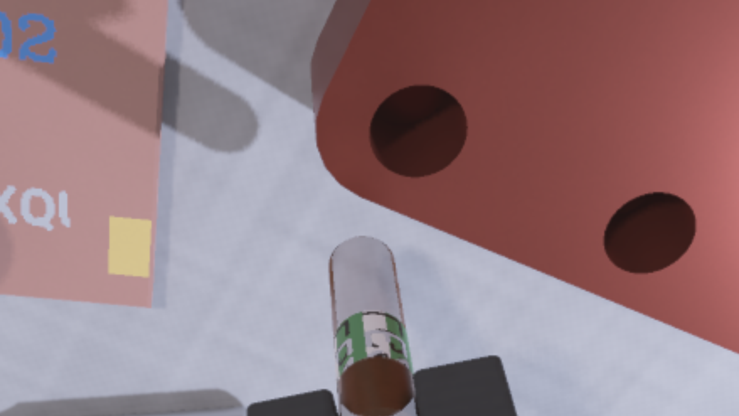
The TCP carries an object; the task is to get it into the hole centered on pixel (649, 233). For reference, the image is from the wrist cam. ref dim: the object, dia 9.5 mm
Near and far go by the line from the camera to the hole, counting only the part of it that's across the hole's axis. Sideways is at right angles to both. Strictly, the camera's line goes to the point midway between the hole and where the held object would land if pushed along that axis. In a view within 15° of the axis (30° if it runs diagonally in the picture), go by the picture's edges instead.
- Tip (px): [361, 262]
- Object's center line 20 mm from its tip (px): [370, 342]
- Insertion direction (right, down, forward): [-0.03, -0.60, 0.80]
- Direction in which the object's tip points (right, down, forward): [-0.02, -0.61, 0.80]
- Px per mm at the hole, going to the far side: 6.0
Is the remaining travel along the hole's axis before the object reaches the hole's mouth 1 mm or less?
Yes
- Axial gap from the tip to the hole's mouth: 0 mm
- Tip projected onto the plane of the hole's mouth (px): [361, 261]
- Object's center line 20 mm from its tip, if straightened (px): [371, 341]
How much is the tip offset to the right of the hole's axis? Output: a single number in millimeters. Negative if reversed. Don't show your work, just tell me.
-39
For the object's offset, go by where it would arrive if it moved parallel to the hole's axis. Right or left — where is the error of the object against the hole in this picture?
Left
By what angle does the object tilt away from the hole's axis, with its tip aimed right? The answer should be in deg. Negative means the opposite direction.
0
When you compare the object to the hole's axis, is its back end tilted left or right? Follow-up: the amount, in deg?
0°
